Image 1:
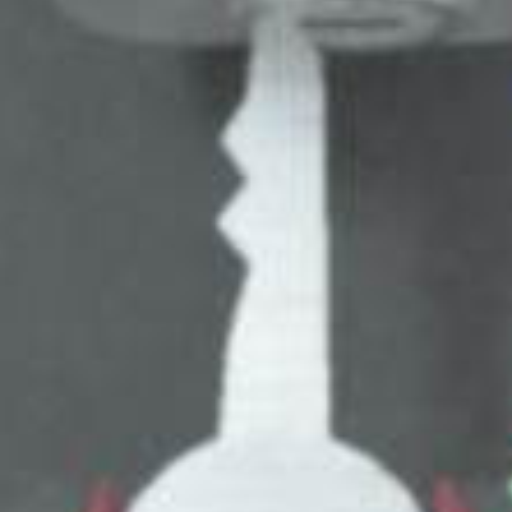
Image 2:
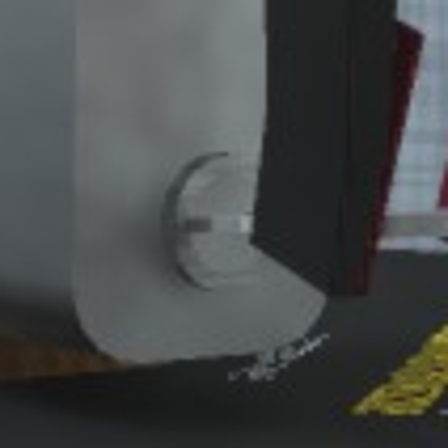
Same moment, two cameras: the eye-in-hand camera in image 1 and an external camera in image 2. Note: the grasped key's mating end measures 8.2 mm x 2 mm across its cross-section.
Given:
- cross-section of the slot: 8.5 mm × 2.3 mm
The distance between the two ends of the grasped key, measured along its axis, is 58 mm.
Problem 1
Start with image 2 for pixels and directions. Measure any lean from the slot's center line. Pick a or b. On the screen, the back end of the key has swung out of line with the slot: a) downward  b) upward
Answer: b

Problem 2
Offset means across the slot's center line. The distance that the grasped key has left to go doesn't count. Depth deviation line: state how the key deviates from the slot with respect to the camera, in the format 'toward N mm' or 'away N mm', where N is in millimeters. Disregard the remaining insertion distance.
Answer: toward 6.6 mm
